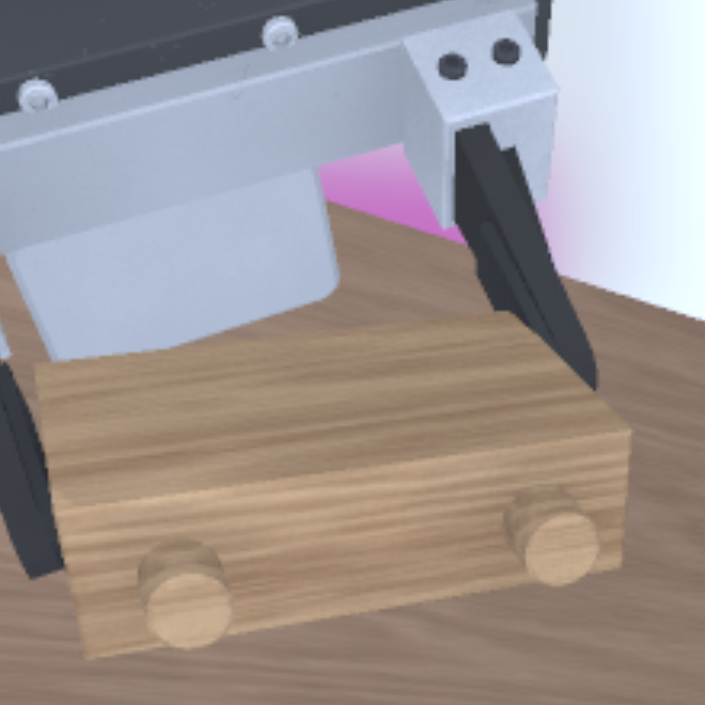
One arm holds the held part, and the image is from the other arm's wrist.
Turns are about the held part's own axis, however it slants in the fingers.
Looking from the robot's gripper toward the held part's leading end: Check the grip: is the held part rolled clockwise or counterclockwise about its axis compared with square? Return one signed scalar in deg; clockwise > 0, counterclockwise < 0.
-10

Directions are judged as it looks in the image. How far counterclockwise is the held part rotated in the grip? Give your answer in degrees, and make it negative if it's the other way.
-10
